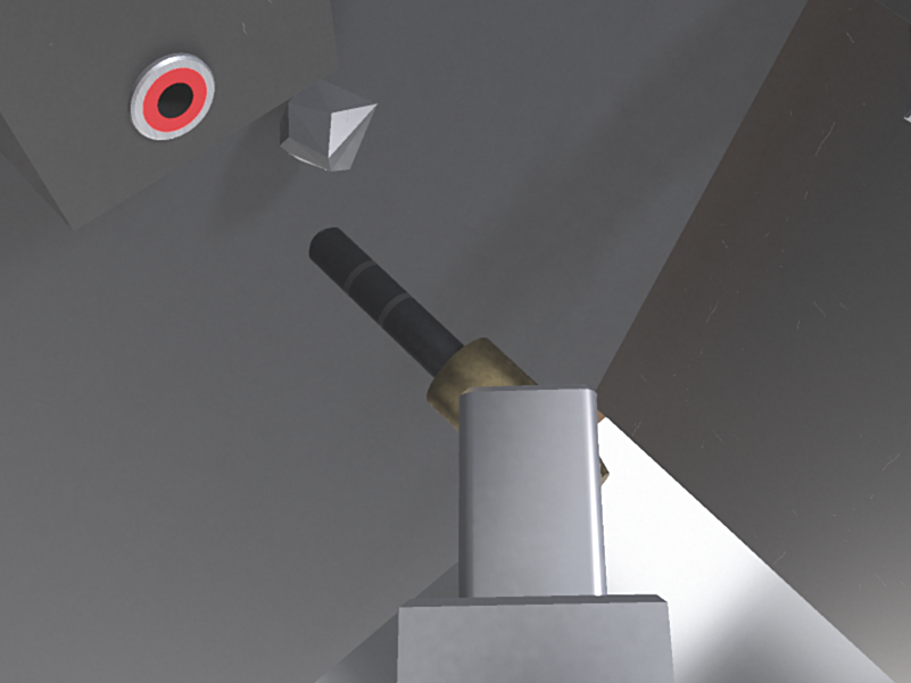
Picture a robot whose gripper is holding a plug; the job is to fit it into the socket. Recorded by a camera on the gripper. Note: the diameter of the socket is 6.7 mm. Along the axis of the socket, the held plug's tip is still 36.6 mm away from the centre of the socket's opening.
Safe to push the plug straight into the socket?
Yes. It's lined up and straight, so push it straight in.
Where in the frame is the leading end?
[321, 240]
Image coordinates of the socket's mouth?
[175, 100]
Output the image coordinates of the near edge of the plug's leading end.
[315, 234]
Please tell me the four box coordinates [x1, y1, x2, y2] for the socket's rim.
[157, 82, 193, 118]
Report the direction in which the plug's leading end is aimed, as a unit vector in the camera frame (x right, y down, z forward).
[-0.70, -0.66, 0.27]
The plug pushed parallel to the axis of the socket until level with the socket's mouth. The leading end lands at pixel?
[175, 100]
